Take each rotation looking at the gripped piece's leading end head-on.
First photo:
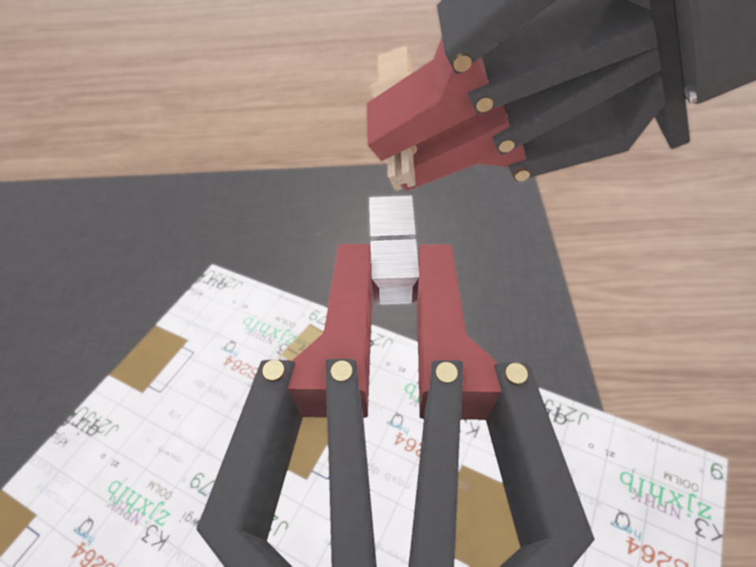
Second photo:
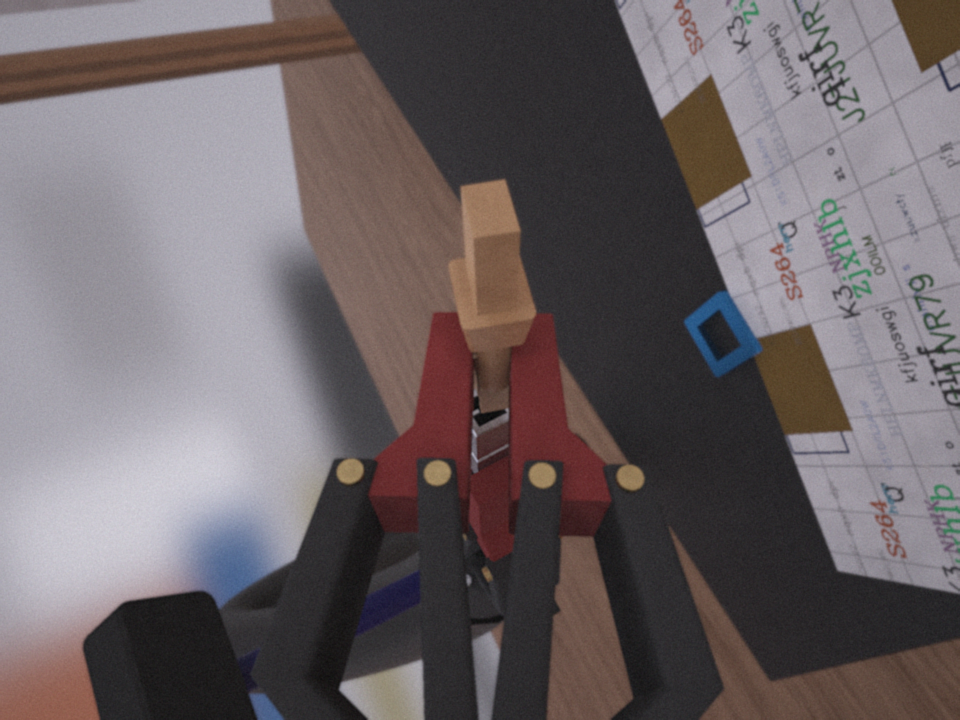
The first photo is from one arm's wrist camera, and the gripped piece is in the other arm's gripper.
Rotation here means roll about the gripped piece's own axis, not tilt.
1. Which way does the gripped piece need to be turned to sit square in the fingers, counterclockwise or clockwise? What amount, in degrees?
Counterclockwise, 12.2 degrees
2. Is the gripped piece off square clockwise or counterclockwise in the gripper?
Clockwise
